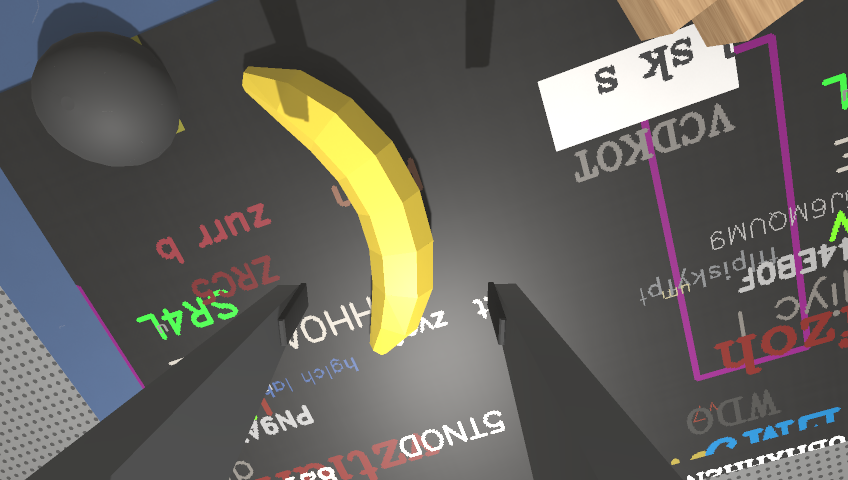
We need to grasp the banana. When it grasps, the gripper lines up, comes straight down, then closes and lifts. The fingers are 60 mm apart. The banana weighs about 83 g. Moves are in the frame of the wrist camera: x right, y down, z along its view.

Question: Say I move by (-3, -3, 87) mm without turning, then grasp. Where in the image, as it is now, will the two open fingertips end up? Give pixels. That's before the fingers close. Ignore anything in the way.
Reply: (344, 268) and (459, 267)

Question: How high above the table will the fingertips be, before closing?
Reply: 6 mm

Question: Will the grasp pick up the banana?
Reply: Yes.

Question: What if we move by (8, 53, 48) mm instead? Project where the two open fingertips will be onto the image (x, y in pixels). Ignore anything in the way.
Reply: (353, 401) and (490, 401)

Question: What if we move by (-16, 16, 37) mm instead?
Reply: (290, 322) and (435, 321)

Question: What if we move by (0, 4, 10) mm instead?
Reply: (315, 301) and (483, 300)

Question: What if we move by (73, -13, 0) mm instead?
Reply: (526, 254) and (706, 253)

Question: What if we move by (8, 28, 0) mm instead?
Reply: (330, 378) and (510, 377)

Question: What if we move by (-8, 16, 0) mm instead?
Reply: (283, 343) and (462, 342)

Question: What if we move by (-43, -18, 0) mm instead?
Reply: (180, 241) and (359, 240)

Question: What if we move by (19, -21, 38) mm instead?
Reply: (375, 233) and (519, 232)
